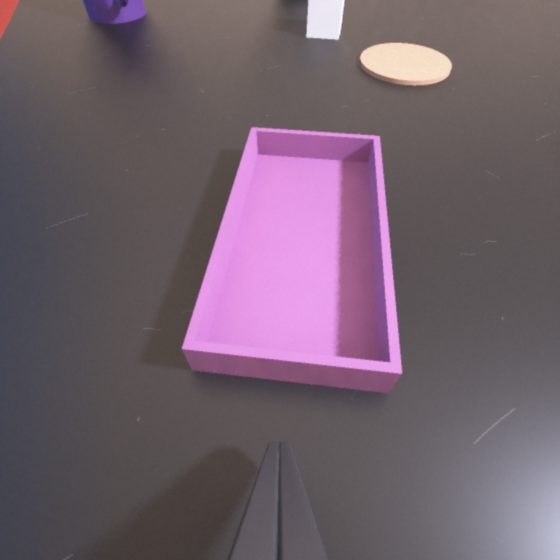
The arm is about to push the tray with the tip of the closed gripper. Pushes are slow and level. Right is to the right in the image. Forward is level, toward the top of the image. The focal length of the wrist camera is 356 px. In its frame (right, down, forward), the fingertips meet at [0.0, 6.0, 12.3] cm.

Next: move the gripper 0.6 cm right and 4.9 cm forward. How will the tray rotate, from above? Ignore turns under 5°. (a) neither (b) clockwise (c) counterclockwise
a

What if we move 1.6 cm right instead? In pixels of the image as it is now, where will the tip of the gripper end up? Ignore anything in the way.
[324, 452]

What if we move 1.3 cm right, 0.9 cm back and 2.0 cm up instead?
[322, 472]

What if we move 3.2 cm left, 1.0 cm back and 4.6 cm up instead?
[138, 453]

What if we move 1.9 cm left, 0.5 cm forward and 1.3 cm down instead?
[229, 445]
